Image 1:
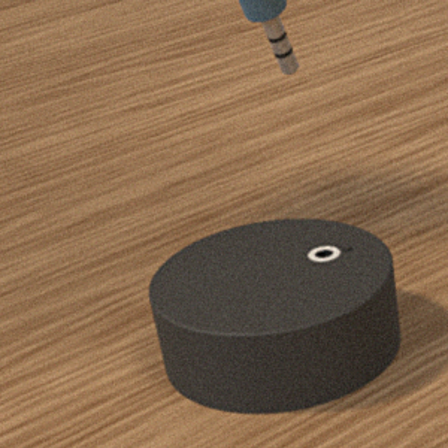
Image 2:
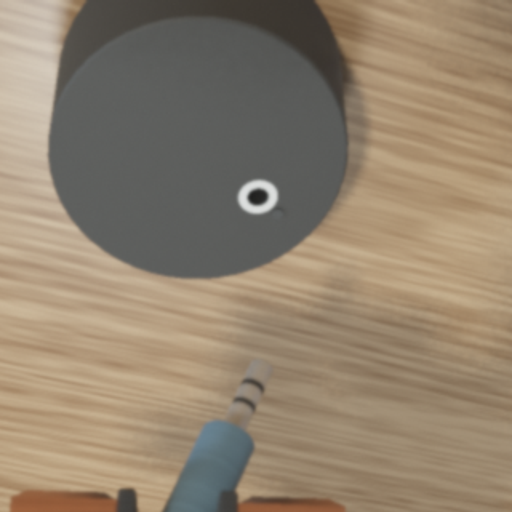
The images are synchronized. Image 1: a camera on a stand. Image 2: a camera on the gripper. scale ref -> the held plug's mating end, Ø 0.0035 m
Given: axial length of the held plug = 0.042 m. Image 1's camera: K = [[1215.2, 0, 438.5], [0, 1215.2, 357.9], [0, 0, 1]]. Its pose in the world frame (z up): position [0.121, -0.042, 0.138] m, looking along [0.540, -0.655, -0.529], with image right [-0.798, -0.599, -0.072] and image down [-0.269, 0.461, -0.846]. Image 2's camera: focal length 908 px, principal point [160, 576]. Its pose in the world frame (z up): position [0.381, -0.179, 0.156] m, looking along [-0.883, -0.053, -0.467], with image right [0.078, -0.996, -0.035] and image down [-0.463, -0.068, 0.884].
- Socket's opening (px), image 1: [324, 254]
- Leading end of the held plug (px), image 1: [291, 70]
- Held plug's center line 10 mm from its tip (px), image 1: [273, 26]
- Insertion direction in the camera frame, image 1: [0.07, 0.85, 0.53]
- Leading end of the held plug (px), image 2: [263, 365]
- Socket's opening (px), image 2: [258, 197]
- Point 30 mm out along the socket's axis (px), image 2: [261, 332]
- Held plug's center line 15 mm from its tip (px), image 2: [225, 444]
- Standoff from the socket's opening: 38.0 mm
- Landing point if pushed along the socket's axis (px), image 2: [258, 187]
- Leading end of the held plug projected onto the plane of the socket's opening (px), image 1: [316, 252]

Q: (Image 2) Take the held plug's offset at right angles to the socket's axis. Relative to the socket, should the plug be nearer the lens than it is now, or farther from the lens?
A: Farther

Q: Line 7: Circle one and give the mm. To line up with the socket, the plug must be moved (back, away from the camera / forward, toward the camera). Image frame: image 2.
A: Back, away from the camera, 1.9 mm

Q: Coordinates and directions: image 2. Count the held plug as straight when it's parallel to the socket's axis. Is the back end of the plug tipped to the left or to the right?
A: left

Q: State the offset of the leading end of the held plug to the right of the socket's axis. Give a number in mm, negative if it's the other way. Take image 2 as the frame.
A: +0.2

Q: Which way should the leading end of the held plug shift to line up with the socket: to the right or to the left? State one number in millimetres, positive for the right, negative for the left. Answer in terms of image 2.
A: -0.2
